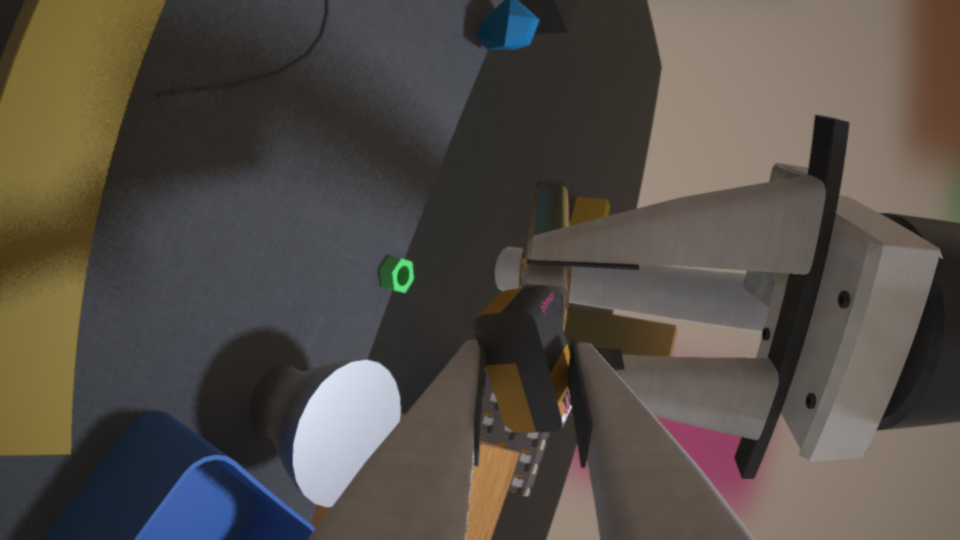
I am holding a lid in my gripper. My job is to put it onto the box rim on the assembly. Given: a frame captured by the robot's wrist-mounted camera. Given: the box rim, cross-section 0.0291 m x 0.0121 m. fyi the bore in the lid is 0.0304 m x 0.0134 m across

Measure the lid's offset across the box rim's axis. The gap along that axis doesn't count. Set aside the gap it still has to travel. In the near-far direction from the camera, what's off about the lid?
It's too near the camera.

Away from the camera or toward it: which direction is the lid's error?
Toward the camera.

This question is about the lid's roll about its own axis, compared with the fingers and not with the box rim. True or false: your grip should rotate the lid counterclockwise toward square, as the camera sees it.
False

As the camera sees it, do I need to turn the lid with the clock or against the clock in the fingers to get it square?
with

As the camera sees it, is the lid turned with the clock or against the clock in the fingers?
against

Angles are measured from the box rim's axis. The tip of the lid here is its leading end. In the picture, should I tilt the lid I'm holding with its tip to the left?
Yes

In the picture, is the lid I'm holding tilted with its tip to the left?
No

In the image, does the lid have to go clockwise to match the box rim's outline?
Yes.

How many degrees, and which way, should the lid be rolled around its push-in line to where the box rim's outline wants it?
18° clockwise.
